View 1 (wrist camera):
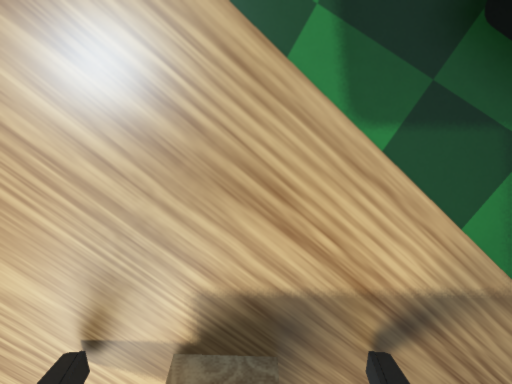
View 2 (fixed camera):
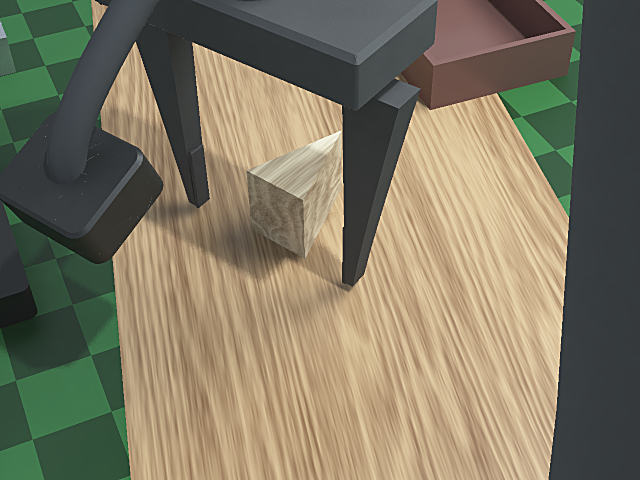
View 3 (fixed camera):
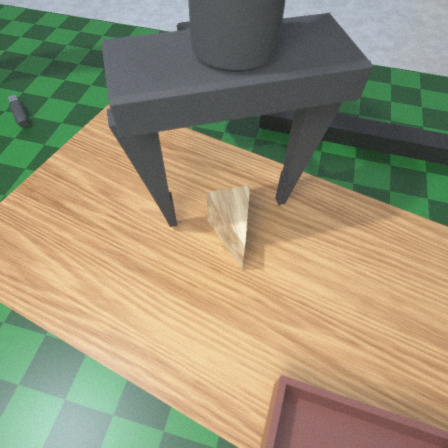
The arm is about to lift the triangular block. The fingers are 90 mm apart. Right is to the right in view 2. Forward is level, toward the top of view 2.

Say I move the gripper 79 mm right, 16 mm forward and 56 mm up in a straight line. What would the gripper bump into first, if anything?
Nothing
